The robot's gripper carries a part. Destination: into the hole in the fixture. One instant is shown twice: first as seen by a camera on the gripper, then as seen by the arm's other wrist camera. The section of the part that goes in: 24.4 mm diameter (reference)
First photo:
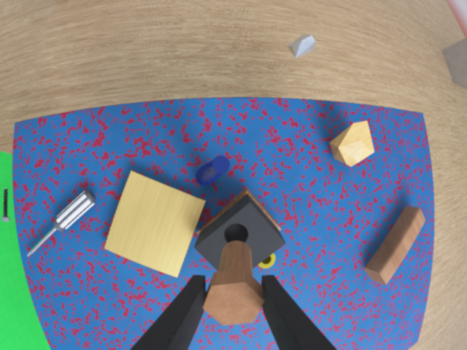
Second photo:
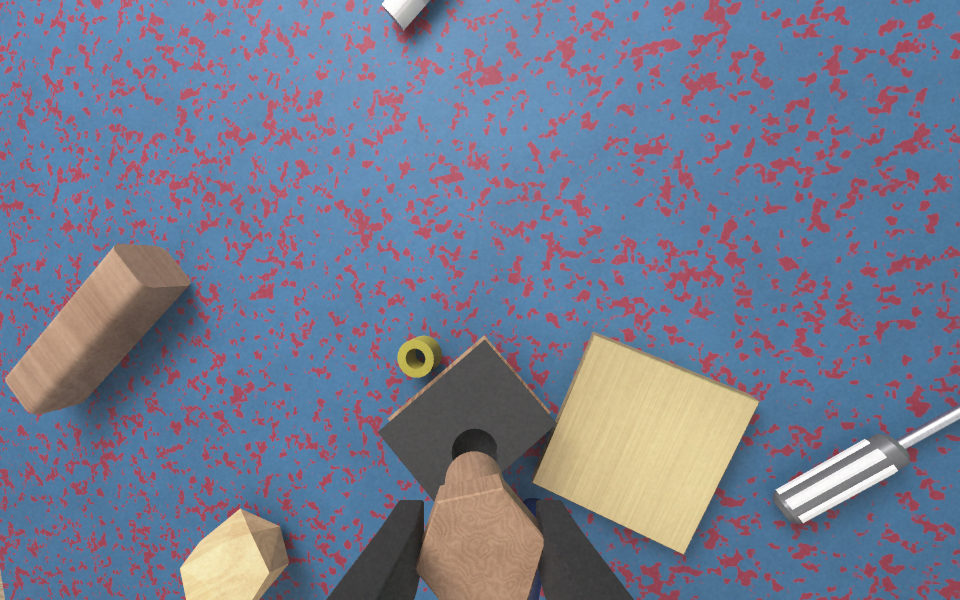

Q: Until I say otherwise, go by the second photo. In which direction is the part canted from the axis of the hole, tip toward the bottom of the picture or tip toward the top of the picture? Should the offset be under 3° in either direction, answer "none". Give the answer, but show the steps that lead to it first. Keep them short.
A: Tip at (473, 479)
50 mm back along its center line: (478, 525)
If it were straight, that would be at (471, 526)
The difference has a component of 1.2 px toward the top of the picture
At about 3.33 px/mm, that's 1.2 / 3.33 = 0.4 mm
Its tail end leans asin(0.4 / 50) = 0° that way
So: none

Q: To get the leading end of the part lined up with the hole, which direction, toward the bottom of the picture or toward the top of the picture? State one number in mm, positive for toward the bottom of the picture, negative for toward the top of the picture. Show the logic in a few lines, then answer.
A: Tip at (473, 479), hole at (474, 452)
Gap along the axis ≈ 45.0 mm
Pushed straight in, it lands at (474, 454)
Its miss has a component of 2.1 px toward the bottom of the picture
Scale that way ≈ 1.94 px/mm
Offset = 2.1 / 1.94 = 1.1 mm
So: -1.1
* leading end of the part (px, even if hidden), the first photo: (236, 252)
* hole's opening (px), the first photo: (236, 234)
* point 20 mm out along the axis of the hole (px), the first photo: (236, 242)
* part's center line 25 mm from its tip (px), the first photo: (235, 267)
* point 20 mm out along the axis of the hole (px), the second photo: (474, 462)
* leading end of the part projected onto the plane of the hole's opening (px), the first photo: (236, 233)

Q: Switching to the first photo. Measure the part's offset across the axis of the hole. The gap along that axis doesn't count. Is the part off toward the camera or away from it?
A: toward

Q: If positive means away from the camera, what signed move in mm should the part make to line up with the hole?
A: +1.1 mm
